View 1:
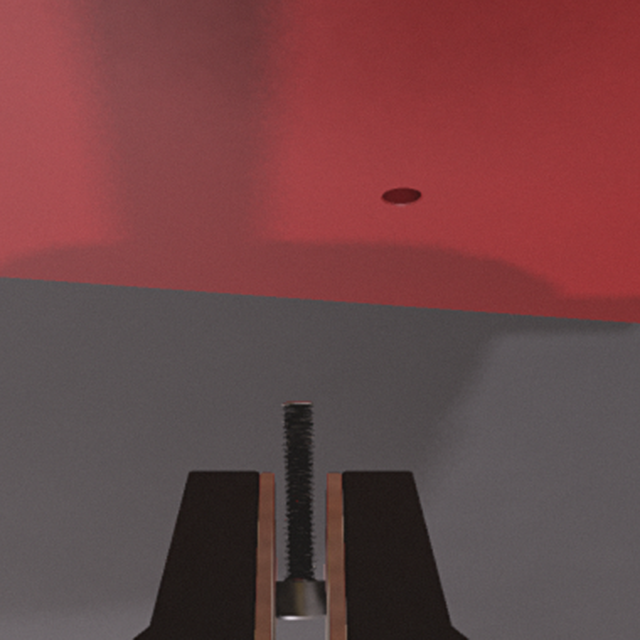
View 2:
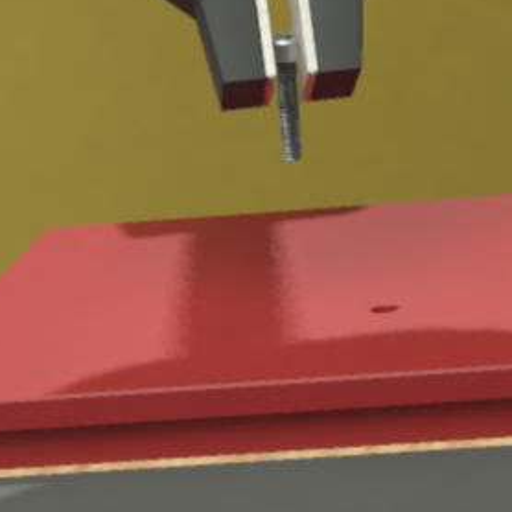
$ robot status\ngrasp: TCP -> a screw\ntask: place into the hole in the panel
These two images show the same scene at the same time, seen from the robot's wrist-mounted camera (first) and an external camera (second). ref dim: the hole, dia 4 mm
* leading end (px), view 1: (297, 402)
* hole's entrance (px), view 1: (402, 197)
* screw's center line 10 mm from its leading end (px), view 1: (299, 520)
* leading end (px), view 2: (292, 157)
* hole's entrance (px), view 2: (384, 308)
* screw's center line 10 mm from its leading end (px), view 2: (287, 91)
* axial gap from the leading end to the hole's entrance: 22.6 mm
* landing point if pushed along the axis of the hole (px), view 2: (308, 309)
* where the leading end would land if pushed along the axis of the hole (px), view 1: (298, 177)
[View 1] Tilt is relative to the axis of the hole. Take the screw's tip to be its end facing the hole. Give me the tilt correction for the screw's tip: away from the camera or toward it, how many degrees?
Away from the camera, 11°
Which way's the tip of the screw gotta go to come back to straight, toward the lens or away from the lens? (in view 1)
Away
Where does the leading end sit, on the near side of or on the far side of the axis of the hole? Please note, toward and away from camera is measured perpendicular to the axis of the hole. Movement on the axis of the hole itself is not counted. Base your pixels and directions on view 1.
near side
